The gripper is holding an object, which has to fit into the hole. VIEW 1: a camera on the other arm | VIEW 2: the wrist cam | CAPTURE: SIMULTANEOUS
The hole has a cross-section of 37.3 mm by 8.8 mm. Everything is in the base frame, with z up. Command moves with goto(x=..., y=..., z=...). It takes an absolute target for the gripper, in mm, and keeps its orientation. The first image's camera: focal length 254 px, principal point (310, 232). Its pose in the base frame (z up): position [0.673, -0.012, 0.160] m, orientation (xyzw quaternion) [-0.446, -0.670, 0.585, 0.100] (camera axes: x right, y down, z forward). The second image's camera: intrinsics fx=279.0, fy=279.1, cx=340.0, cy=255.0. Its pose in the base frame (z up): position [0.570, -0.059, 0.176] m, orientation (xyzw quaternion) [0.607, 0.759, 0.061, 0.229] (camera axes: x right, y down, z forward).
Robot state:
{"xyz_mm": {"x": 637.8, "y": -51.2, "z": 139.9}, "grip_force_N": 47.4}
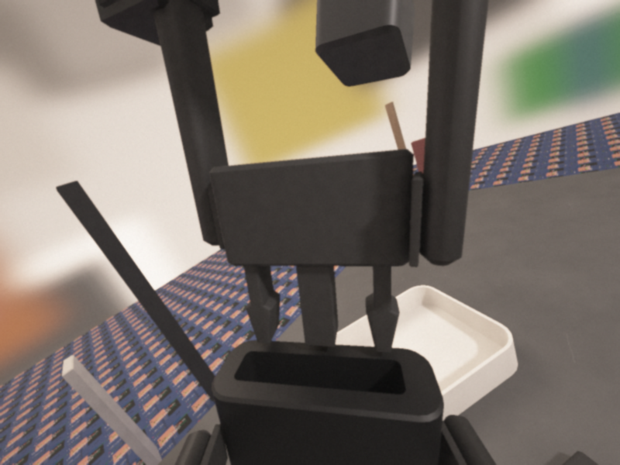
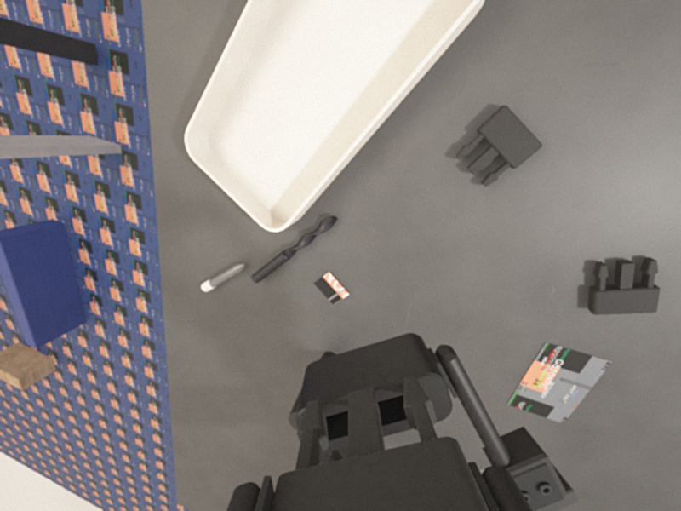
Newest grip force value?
47.4 N
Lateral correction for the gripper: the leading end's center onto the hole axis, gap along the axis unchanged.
goto(x=645.2, y=-47.3, z=140.7)
